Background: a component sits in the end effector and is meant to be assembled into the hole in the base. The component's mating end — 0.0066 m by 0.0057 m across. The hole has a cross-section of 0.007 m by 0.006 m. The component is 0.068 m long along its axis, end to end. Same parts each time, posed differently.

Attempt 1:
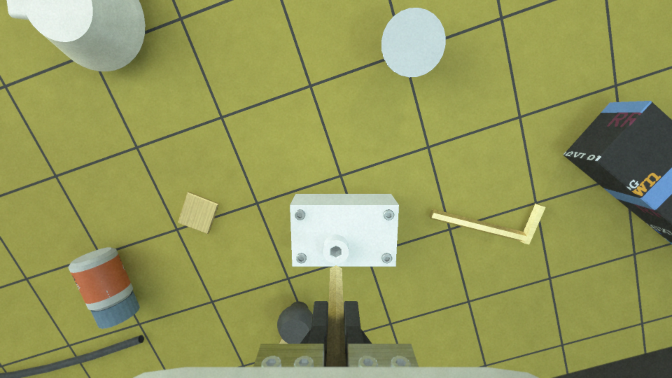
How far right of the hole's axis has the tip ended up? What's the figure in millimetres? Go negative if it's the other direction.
0.0
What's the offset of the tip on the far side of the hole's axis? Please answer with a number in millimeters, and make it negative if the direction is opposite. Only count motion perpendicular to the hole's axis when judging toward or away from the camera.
0.0
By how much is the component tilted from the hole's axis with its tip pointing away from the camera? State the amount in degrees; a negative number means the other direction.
0
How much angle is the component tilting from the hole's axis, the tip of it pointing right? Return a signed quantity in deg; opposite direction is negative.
0
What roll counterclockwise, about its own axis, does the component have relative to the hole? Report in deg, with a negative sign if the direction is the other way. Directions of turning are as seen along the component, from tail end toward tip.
0
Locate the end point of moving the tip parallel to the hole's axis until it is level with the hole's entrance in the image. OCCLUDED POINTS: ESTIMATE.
(335, 252)

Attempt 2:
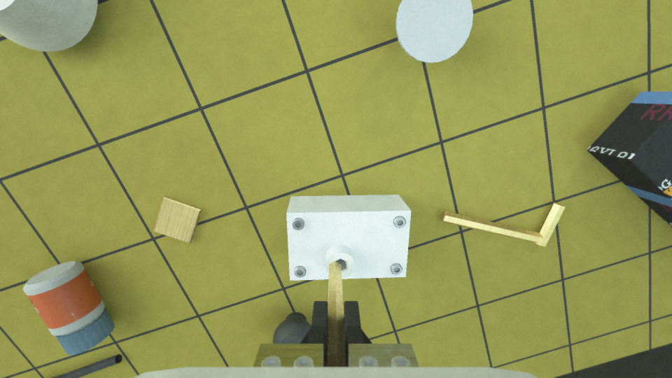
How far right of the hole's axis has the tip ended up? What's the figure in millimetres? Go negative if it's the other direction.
-2.8
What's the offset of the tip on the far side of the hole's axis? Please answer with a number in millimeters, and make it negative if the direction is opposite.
0.1
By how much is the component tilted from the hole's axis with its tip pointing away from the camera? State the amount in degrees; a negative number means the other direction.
0
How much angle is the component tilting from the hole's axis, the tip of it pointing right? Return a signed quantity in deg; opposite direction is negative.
2
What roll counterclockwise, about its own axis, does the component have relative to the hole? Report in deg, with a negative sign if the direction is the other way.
-4
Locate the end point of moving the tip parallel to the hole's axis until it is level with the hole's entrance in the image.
(334, 266)

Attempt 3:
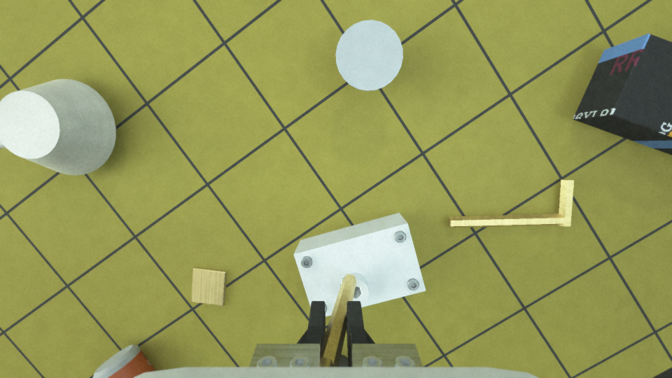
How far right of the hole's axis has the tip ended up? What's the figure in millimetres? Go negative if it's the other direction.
-2.0
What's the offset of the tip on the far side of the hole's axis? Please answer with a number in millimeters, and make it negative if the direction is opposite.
-8.0
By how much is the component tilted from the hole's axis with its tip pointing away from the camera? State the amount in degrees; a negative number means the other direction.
2
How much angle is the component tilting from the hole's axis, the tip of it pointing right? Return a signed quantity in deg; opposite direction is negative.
7
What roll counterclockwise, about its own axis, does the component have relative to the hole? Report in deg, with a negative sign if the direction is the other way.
1
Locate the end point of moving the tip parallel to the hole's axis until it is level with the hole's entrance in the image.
(349, 277)

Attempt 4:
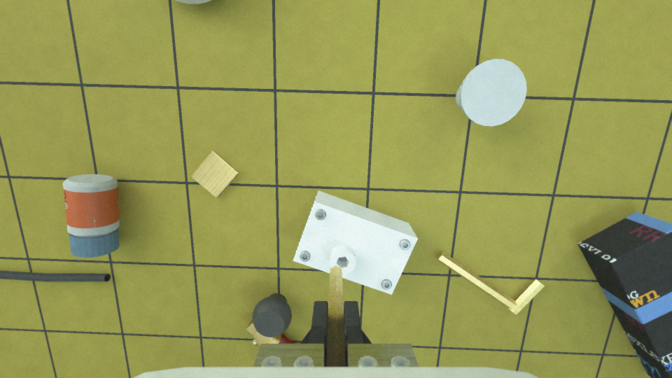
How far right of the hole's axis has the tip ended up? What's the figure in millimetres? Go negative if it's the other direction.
-3.4
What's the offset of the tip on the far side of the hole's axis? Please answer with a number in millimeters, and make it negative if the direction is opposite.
-4.1
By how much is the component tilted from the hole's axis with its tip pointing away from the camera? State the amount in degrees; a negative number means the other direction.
0
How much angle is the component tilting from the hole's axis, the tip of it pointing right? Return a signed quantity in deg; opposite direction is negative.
-1
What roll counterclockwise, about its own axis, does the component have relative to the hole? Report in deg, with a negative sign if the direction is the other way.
20
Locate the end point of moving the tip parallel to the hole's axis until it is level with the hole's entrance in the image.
(336, 255)

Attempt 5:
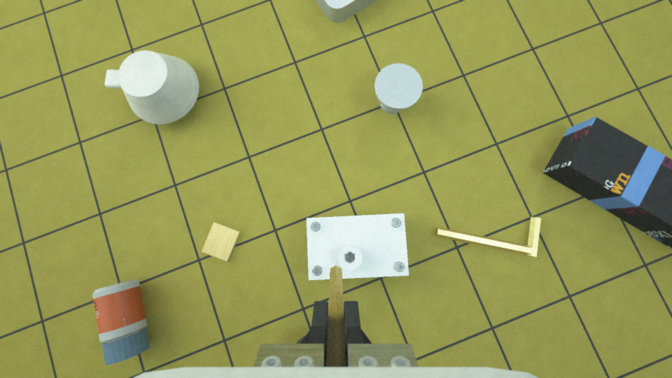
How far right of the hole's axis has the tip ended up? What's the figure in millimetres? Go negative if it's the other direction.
-7.6
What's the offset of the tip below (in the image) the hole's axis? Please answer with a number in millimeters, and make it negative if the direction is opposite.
3.6
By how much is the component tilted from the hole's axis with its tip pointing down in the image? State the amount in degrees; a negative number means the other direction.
-22
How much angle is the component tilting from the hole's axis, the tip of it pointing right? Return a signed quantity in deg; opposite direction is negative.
-1
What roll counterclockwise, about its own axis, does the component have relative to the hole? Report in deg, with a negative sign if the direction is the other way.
-3
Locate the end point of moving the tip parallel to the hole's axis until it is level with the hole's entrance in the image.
(336, 264)

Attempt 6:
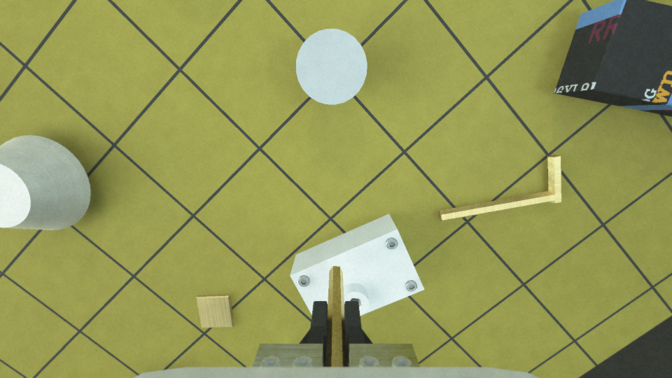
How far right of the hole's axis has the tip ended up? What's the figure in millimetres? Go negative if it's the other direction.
-8.4
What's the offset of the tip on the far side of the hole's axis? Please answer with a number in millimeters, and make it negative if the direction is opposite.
-19.9
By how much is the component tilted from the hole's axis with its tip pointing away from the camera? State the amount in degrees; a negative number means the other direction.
0
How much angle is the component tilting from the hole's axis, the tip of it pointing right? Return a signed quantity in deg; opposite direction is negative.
0
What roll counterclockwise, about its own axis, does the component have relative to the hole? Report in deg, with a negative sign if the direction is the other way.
-1
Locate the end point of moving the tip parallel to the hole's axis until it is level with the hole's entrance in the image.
(336, 269)

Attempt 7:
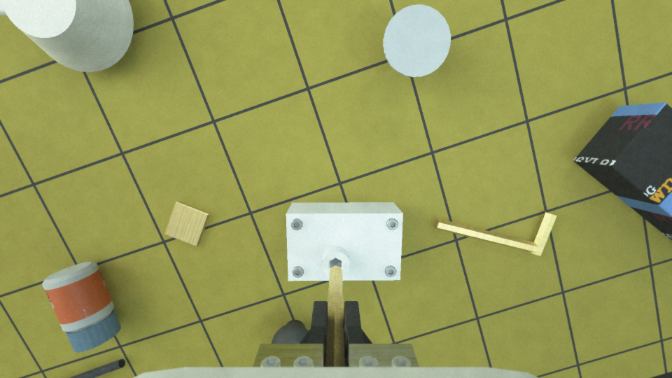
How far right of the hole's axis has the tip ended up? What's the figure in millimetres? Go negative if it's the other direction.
0.0
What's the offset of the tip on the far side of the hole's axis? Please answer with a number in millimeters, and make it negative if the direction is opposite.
-0.1
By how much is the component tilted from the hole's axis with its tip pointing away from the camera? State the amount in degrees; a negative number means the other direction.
-3
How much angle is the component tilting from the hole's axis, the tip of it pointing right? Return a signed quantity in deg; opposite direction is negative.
1
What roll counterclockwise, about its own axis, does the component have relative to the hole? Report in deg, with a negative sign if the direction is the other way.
9
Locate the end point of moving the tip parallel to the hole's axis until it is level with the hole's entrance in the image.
(335, 264)

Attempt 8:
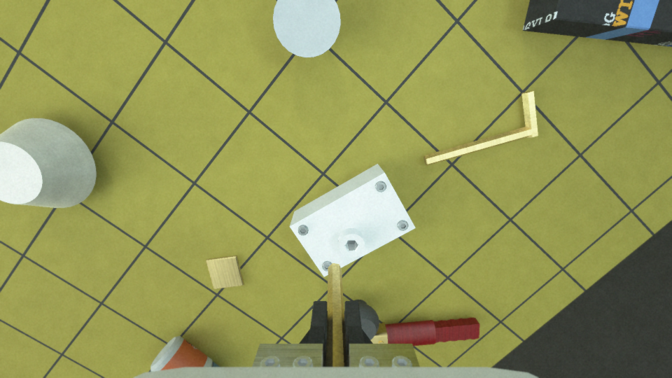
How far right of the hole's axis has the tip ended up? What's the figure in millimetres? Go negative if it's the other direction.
-9.8
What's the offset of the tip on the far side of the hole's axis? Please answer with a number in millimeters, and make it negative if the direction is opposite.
0.7
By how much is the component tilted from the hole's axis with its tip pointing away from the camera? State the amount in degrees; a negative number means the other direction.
0
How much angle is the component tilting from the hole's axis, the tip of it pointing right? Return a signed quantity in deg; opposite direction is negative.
1
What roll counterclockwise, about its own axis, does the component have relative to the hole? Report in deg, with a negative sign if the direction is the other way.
-11
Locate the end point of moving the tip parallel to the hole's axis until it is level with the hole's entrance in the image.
(334, 248)
